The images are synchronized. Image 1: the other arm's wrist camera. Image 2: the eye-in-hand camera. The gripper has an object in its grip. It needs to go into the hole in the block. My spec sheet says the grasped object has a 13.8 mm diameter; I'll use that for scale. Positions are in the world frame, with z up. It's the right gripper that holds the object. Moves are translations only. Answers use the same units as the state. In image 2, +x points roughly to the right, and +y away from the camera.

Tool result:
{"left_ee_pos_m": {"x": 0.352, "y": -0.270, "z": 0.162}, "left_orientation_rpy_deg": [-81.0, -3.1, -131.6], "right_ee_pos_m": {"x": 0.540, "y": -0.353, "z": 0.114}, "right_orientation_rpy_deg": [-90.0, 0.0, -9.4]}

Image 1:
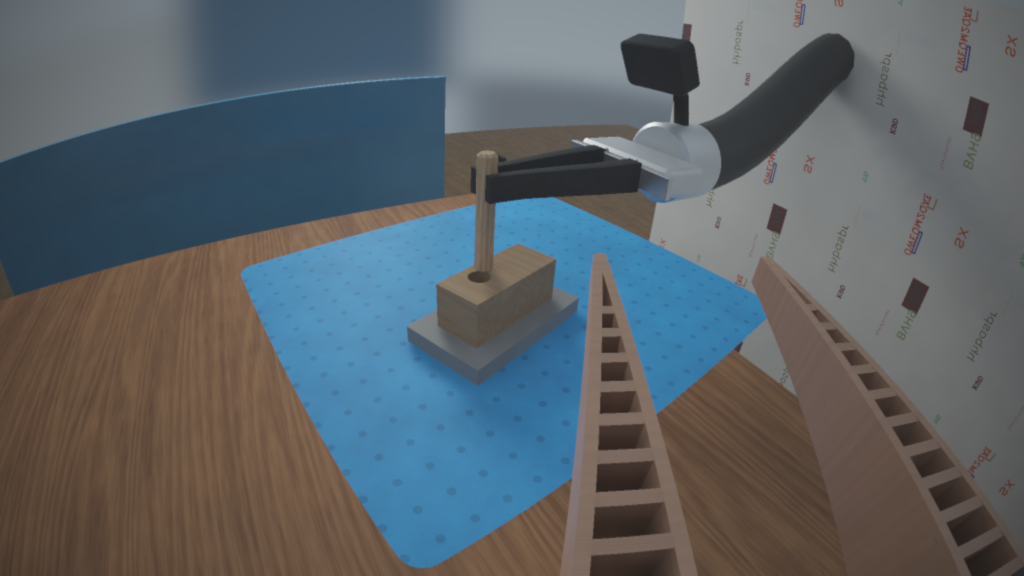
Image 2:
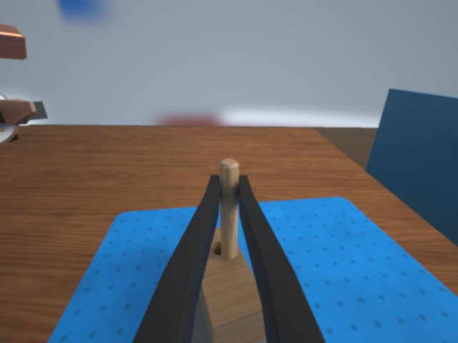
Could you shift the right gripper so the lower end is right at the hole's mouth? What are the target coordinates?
{"x": 0.533, "y": -0.344, "z": 0.114}

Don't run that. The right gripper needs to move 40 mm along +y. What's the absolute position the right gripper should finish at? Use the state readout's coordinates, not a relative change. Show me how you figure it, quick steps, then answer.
Now at {"x": 0.540, "y": -0.353, "z": 0.114}
Move by {"x": 0.000, "y": 0.040, "z": 0.000}
x: 0.540 + 0.000 = 0.540
y: -0.353 + 0.040 = -0.313
z: 0.114 + 0.000 = 0.114
Answer: {"x": 0.540, "y": -0.313, "z": 0.114}
